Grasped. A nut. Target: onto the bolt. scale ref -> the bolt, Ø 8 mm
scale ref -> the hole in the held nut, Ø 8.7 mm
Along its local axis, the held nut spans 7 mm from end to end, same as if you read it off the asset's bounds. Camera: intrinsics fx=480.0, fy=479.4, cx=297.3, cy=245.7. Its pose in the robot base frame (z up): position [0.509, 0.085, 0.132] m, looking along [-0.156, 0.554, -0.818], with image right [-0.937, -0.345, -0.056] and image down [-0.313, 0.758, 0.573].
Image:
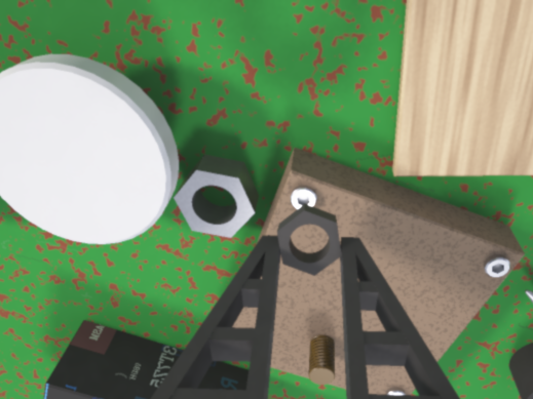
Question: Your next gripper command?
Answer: Tilt the nut's back end 17° farther from the camera, pivoting on its leading end. Shift the nut 4 mm right and 52 mm farther from the camera. Then guide it straight on.
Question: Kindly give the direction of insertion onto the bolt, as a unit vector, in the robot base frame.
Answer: [0.00, 0.00, -1.00]
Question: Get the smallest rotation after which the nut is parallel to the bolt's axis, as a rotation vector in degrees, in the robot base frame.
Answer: [-16, -5, 0]
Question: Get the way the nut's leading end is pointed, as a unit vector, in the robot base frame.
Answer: [-0.08, 0.28, -0.96]
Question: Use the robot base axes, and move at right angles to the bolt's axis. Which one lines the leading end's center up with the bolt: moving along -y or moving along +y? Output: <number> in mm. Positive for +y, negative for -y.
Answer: 47
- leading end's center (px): (309, 234)
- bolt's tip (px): (321, 376)
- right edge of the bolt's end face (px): (334, 377)
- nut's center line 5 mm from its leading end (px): (309, 241)
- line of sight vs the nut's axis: 17°
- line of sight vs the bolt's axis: 50°
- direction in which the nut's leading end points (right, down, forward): [0.03, -0.31, 0.95]
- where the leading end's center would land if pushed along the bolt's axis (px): (310, 227)
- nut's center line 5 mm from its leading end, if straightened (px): (309, 247)
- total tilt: 17°
